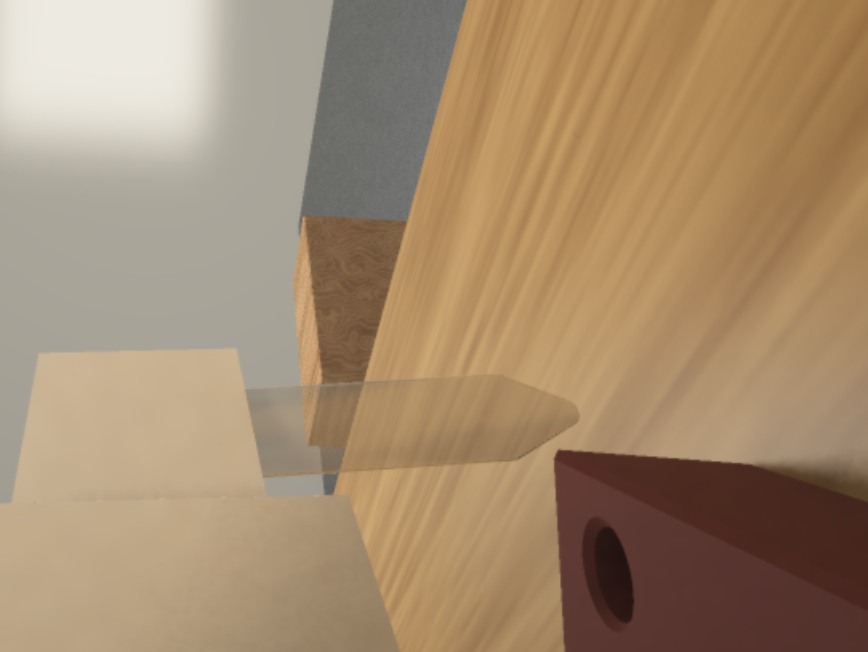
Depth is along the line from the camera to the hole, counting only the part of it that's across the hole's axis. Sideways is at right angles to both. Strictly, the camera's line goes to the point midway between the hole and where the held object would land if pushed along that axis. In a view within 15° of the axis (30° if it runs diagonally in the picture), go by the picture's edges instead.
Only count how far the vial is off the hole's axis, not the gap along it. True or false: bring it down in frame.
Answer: True
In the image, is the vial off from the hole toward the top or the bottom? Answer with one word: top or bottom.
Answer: top
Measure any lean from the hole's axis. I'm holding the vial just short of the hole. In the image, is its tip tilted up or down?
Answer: Up
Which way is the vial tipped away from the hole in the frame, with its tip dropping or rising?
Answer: rising
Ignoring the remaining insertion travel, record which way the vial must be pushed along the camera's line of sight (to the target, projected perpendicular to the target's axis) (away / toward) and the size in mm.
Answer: Away, 20.7 mm
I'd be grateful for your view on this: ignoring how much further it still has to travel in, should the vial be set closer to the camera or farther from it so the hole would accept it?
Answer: farther
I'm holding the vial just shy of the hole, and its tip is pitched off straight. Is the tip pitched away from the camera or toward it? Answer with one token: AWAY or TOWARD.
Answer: AWAY
